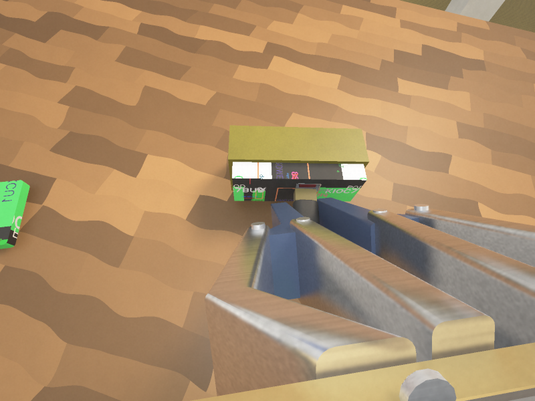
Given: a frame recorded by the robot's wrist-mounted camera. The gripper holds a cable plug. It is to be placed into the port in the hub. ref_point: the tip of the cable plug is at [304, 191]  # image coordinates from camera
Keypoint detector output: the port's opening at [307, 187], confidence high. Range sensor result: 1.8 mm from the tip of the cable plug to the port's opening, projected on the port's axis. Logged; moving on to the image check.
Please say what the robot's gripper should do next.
Tilt the cable plug's back end 3° to the right, pivoting on its leading end. Shift the cable plug 1.9 mm to the right and 0.6 mm nearer to the camera. Then guide it straight in.
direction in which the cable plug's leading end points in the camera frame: [0.02, -0.90, 0.43]
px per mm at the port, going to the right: 1.8
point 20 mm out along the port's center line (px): [311, 220]
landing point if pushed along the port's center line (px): [304, 188]
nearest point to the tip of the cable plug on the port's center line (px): [307, 190]
